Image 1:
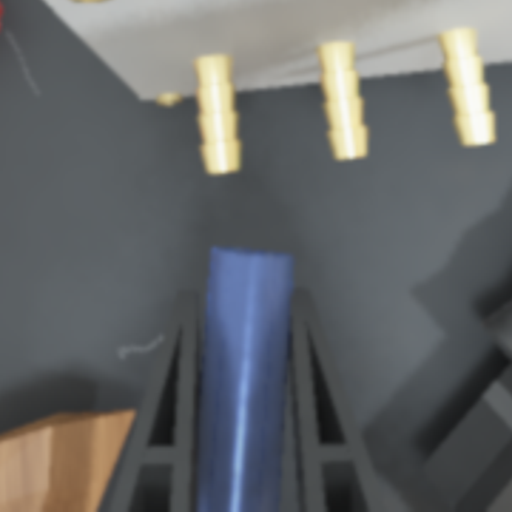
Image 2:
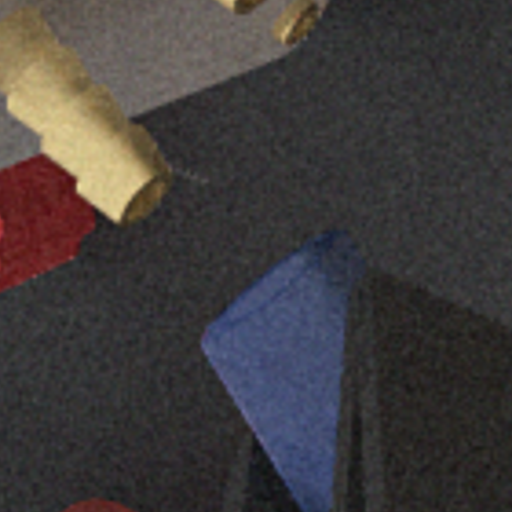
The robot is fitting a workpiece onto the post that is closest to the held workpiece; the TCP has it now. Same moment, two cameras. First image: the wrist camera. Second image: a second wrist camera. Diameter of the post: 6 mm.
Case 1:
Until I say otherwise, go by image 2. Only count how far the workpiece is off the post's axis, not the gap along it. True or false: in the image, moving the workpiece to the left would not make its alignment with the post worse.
True
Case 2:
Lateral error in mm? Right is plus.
2 mm
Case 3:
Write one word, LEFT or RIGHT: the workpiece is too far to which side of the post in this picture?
RIGHT
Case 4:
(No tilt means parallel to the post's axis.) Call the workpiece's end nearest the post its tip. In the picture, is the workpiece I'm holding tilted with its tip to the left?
No
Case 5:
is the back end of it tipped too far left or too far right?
left
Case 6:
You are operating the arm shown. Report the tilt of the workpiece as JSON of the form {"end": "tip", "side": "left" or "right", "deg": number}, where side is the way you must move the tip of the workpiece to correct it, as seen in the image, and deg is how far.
{"end": "tip", "side": "left", "deg": 9}
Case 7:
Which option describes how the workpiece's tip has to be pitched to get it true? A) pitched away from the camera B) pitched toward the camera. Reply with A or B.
A
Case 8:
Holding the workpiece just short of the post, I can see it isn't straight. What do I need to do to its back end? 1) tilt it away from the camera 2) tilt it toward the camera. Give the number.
2
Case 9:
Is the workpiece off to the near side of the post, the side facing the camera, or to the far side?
near
